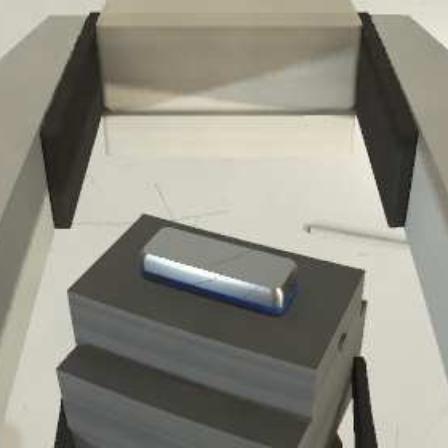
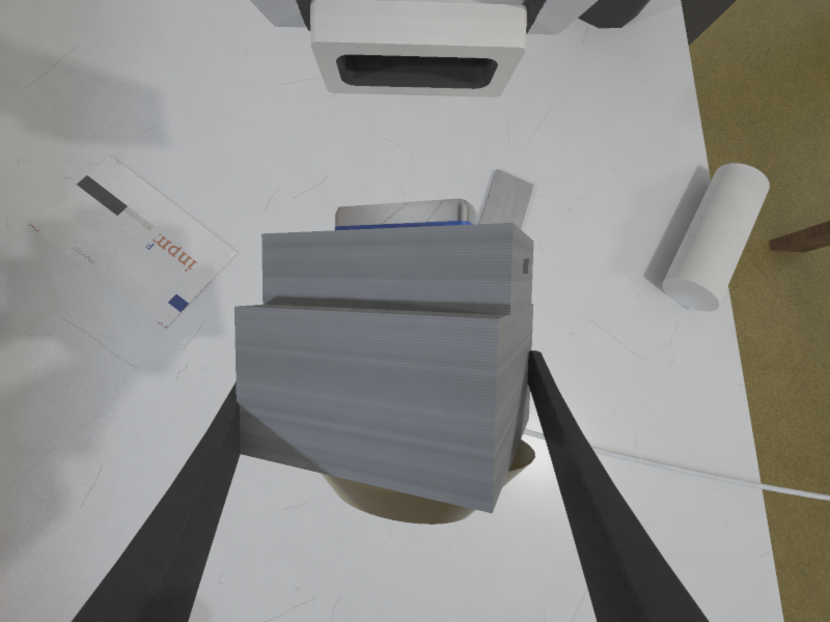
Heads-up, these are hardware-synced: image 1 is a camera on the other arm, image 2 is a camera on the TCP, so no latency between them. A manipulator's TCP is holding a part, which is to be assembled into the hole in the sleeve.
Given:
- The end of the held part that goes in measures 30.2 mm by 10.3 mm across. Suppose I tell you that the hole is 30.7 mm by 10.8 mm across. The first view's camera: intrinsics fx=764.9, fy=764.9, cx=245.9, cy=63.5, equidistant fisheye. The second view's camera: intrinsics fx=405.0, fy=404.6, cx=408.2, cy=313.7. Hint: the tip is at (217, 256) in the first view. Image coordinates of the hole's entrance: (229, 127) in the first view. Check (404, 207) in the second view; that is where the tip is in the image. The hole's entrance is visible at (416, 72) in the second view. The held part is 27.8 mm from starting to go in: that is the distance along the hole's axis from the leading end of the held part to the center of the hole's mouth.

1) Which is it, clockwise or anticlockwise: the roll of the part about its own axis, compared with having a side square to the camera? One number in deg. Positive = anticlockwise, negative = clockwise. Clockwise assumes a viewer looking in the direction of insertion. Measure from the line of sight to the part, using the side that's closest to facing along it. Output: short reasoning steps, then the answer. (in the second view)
Across its tip, its midline runs from (346, 210) to (469, 202)
Square to the camera, that would run from (337, 205) to (470, 208)
So it's rolled about 24° anticlockwise
Final answer: 24
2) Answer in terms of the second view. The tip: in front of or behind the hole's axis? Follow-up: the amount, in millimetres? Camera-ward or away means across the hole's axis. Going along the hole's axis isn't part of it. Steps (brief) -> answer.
The second view: tip at (404, 207), hole at (416, 72)
The first view: tip at (217, 256), hole at (229, 127)
Let g be the gap along the axis, d the offset away from the second view's camera, and s the offset to the right in the second view
s ≈ -2.3 mm
In the second view it looks 24.8 mm out along the axis: 0.9 g + 0.44 d + 0.01 s = 24.8
In the first view it looks 24.7 mm out along the axis: 0.89 g - 0.46 d + 0.01 s = 24.7
Solving: g = 27.7 mm, d = -0.2 mm
Final answer: 0.2 mm in front
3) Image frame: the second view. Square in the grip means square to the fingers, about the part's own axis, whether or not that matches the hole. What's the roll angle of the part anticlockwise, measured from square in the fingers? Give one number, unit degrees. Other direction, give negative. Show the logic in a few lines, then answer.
Across its tip, its midline runs from (346, 210) to (469, 202)
Square in the fingers, that would run from (337, 205) to (470, 208)
So it's rolled about 25° anticlockwise
Final answer: 25
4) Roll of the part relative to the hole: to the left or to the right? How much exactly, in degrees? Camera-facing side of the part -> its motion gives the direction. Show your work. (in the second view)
Across its tip, its midline runs from (346, 210) to (469, 202)
Matched to the hole, that would run from (337, 205) to (470, 208)
So it's rolled about 25° to the left
Final answer: 25° left
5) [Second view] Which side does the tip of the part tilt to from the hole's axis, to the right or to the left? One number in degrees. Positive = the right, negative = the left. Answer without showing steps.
0
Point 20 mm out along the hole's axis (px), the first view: (229, 222)
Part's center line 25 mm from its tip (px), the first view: (219, 350)
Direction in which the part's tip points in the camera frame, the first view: [0.01, -0.92, -0.39]
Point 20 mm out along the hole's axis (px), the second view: (415, 170)
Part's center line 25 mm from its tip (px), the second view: (402, 322)
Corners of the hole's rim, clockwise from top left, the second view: (339, 56), (495, 61), (483, 87), (346, 83)
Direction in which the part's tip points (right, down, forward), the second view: [0.01, -1.00, -0.08]
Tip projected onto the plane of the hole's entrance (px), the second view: (405, 72)
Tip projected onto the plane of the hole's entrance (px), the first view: (216, 128)
